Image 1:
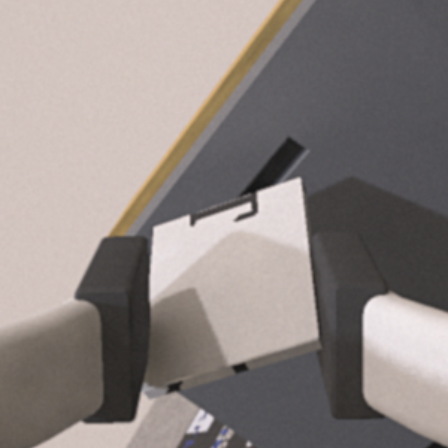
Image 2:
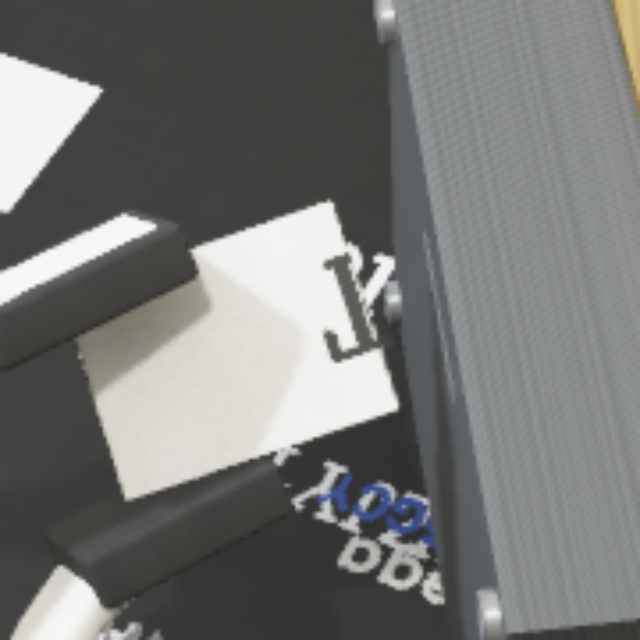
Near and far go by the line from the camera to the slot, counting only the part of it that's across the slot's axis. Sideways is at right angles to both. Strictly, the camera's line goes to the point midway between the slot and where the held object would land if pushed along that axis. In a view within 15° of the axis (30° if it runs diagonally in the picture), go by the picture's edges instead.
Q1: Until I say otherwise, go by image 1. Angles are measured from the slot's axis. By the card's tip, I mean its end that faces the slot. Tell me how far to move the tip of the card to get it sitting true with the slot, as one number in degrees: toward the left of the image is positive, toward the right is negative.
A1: -17°

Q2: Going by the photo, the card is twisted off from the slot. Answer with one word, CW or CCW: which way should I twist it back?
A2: CCW

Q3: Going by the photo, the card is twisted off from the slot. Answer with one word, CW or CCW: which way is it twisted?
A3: CW

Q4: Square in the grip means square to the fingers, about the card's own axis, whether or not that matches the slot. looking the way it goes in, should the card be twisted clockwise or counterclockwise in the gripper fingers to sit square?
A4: clockwise

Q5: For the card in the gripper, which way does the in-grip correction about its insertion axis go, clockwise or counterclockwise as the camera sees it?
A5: clockwise

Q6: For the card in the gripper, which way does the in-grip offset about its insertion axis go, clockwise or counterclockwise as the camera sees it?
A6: counterclockwise

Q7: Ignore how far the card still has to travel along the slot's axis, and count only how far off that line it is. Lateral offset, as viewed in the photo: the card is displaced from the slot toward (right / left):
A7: Left

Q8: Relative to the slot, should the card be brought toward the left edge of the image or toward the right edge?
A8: It should be brought toward the right edge.

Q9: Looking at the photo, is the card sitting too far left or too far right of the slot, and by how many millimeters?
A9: Too far left, 3 mm

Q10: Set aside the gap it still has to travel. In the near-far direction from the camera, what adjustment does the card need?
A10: Move it farther from the camera.

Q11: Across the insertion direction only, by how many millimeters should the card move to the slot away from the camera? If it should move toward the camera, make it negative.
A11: +2 mm

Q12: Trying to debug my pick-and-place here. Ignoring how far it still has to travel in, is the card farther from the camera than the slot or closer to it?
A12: Closer
